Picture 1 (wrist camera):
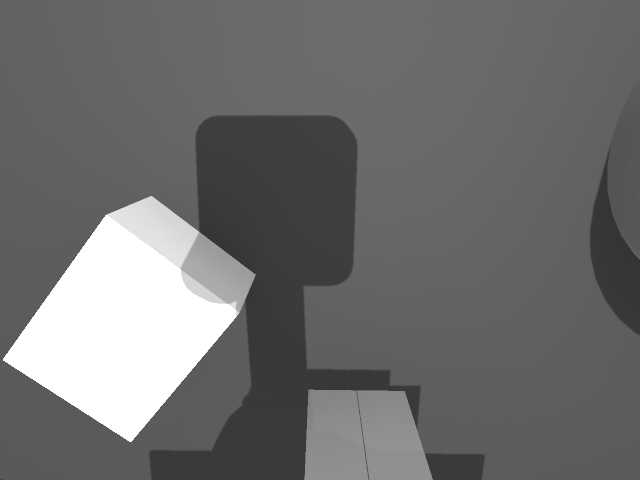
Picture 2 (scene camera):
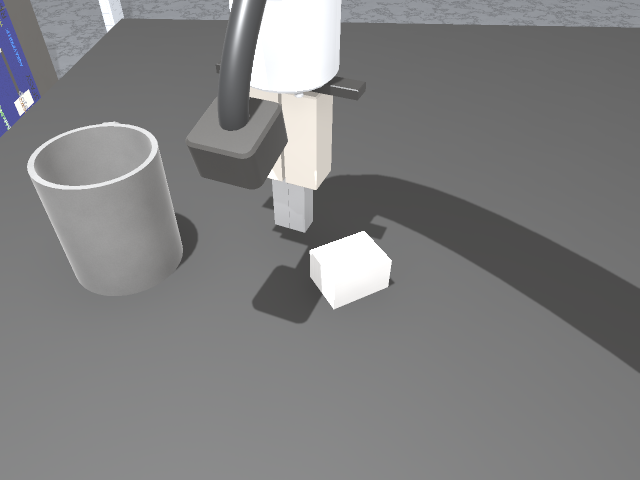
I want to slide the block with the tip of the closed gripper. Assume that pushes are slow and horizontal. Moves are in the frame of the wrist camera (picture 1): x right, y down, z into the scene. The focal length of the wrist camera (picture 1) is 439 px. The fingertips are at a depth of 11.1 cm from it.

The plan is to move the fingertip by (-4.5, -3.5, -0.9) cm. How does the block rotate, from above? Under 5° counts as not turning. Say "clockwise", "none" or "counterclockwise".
counterclockwise

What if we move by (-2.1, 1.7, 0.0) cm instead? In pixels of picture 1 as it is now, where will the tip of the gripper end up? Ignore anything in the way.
(273, 476)
